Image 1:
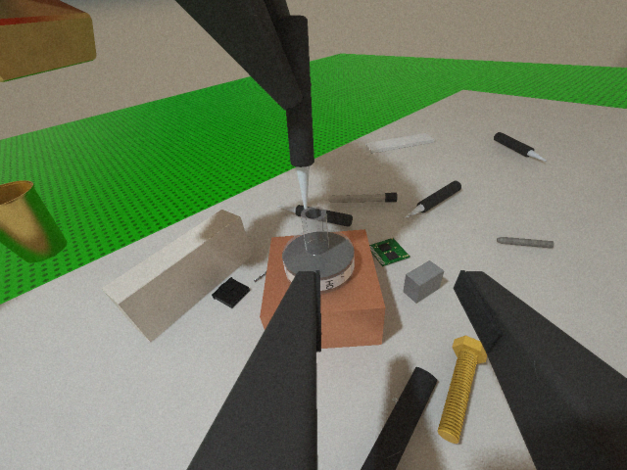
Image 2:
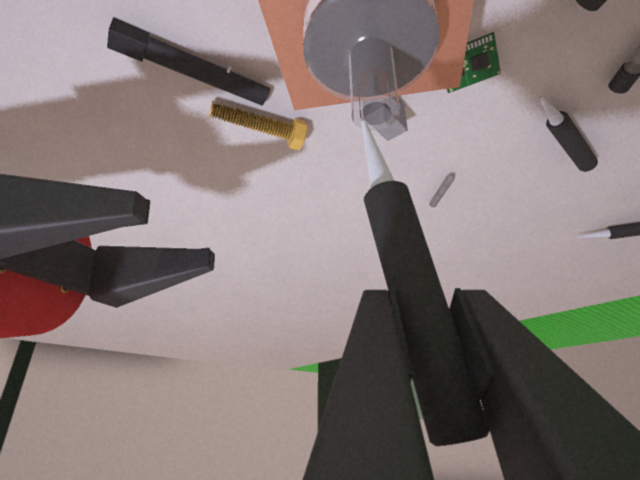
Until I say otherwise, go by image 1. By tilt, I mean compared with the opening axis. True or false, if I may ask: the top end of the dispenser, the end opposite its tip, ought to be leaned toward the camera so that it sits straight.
True

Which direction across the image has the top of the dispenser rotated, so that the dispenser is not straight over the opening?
Right

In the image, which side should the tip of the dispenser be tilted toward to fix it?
Right

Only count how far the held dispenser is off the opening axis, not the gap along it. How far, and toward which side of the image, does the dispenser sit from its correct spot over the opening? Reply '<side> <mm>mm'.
left 4.7mm

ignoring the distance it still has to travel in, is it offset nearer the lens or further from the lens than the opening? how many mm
nearer the lens, 4.0 mm
